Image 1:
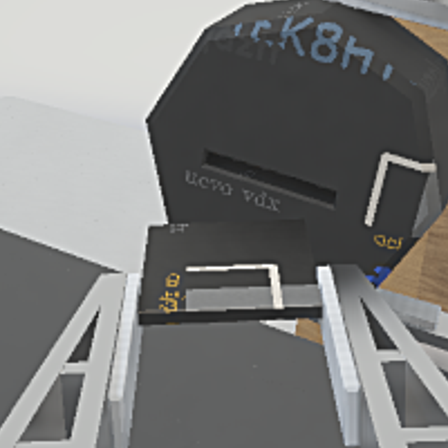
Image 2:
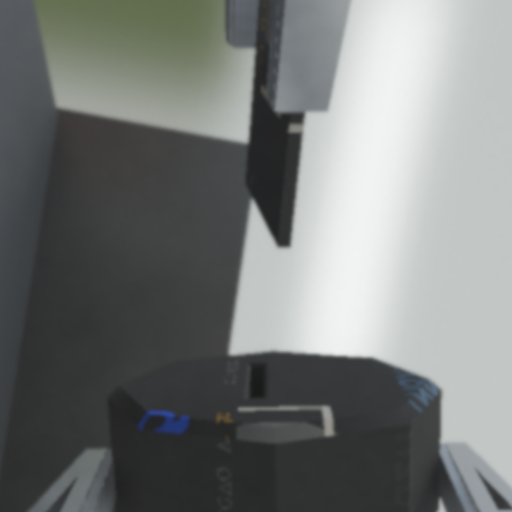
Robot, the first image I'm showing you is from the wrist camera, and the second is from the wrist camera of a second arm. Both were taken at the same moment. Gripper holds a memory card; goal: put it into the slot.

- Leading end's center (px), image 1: (226, 227)
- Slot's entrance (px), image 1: (268, 179)
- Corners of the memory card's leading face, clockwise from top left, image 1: (148, 224), (304, 218), (304, 231), (149, 237)
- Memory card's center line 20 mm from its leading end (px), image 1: (228, 278)
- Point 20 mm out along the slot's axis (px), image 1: (228, 219)
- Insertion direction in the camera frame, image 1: [0.37, -0.34, 0.86]
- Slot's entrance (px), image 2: (256, 379)
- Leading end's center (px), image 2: (266, 214)
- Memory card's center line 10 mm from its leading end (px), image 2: (271, 154)
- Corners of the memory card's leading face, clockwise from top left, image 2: (244, 185), (256, 184), (290, 248), (277, 248)
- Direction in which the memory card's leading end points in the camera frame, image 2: [-0.08, 0.82, 0.56]
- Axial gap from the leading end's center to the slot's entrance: 2.75 cm
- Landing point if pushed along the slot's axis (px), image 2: (270, 381)
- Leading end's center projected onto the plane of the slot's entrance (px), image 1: (281, 170)

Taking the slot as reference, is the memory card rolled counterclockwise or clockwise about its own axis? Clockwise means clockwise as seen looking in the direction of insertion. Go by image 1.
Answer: Counterclockwise

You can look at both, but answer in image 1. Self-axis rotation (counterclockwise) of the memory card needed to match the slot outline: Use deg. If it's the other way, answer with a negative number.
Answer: -14

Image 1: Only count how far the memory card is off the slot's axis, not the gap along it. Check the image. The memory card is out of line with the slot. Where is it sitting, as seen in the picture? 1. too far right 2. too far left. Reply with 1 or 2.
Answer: 1

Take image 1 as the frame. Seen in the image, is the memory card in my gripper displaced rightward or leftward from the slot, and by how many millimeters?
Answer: Rightward, 2.4 mm

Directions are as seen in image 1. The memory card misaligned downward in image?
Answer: No

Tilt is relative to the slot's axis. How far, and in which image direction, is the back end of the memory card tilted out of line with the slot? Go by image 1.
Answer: 21° to the right

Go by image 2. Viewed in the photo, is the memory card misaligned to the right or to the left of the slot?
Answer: Right

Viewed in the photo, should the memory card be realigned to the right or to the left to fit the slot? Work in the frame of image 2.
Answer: Left
